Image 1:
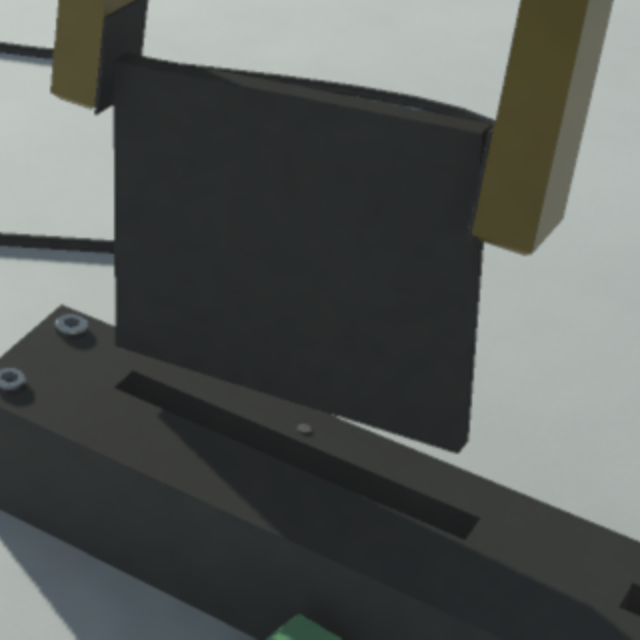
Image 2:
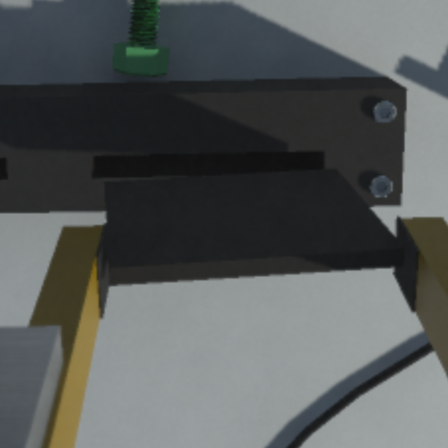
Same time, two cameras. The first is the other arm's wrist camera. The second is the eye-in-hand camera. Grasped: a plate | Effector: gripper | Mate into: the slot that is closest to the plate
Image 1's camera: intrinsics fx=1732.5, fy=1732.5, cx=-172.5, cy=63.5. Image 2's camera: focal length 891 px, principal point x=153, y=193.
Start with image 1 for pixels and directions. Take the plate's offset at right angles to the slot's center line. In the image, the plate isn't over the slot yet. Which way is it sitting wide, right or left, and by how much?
Left, 2 mm
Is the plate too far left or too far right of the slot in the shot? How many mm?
Left, 2 mm
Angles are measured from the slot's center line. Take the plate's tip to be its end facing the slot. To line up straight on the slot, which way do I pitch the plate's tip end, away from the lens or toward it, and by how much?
Away from the lens, 6°
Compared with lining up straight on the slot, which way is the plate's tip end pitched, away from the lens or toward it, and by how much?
Toward the lens, 6°
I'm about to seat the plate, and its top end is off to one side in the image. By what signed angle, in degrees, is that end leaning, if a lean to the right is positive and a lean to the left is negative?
-3°
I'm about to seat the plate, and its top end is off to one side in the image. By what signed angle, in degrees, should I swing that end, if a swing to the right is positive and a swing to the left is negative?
3°
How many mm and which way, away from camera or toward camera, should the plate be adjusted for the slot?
4 mm toward the camera.
